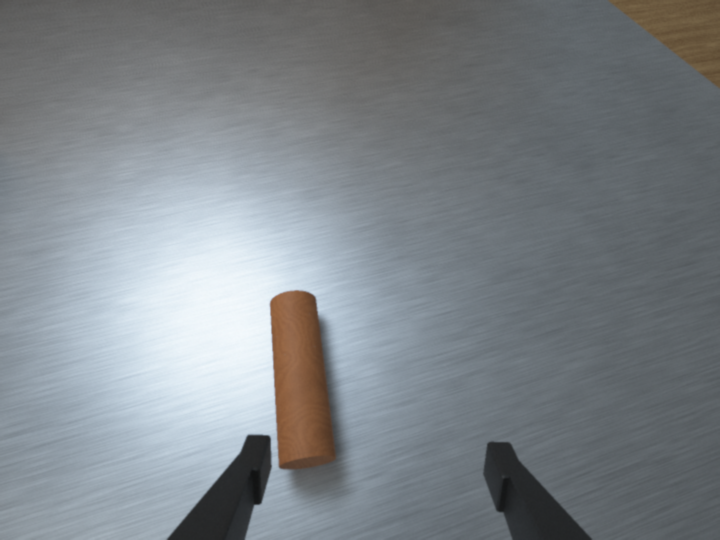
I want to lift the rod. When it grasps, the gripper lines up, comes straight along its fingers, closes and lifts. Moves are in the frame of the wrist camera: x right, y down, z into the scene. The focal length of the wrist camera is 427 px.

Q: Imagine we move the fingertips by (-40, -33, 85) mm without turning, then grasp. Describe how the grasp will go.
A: It's held firmly, and lifts cleanly.
